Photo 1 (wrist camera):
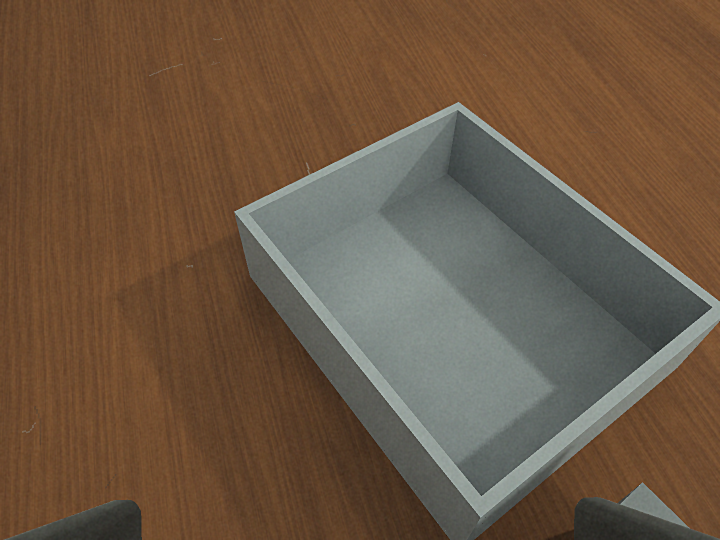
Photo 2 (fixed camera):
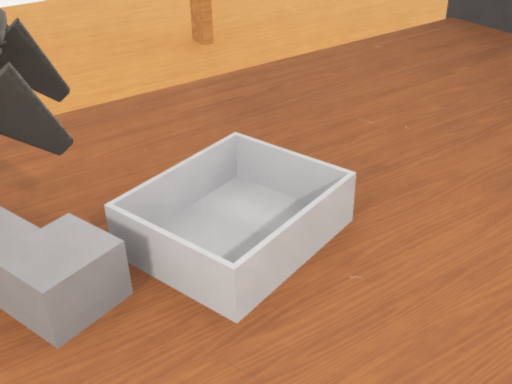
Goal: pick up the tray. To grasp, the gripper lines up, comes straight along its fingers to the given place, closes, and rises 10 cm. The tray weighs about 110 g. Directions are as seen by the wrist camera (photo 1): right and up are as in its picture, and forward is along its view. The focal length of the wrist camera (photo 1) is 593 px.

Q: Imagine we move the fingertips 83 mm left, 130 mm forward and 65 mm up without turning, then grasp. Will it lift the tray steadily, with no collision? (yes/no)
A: no

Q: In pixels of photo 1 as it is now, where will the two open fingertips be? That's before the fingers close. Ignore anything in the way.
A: (53, 228) and (251, 227)
